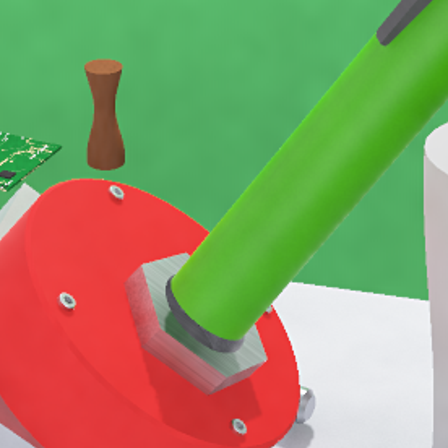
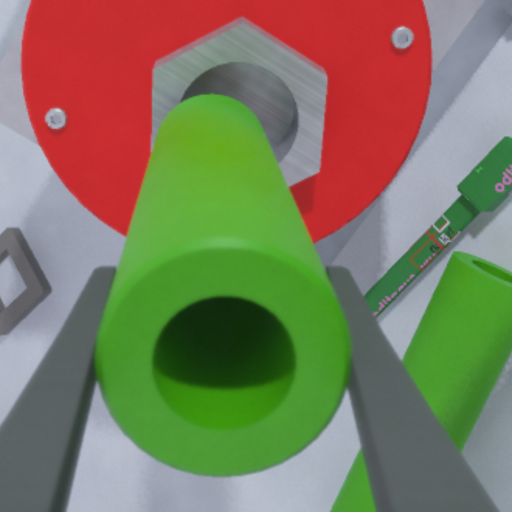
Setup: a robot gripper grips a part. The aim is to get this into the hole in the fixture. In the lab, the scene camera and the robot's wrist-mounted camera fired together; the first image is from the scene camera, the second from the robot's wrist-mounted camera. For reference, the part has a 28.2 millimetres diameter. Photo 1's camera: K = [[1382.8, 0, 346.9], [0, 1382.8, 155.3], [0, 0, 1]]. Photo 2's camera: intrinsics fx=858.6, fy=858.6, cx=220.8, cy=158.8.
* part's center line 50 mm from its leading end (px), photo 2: (213, 197)
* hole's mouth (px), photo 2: (237, 121)
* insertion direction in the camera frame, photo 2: [0.00, -0.33, 0.95]
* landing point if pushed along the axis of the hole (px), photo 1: (193, 321)
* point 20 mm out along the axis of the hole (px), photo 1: (245, 273)
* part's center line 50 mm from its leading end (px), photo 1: (308, 188)
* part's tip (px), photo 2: (210, 149)
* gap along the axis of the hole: 7.3 mm
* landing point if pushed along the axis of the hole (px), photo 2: (211, 141)

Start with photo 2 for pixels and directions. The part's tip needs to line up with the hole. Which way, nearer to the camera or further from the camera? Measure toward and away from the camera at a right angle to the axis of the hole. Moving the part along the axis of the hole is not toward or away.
nearer

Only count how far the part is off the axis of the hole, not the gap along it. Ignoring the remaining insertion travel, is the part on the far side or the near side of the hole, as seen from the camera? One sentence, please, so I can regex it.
It is on the far side.
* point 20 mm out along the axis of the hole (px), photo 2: (239, 146)
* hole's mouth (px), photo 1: (205, 312)

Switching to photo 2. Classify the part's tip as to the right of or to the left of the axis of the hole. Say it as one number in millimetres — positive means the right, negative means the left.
-6.9

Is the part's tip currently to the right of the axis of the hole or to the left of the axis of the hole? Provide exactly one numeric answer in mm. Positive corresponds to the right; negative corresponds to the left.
-6.9

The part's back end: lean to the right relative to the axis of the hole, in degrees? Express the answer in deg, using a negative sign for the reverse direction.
1

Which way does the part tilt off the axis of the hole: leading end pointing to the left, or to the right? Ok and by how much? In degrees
left, 1°
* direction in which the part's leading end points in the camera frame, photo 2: [-0.02, -0.20, 0.98]

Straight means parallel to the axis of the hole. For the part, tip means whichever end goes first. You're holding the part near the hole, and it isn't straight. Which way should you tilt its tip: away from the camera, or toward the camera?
toward
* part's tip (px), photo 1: (208, 306)
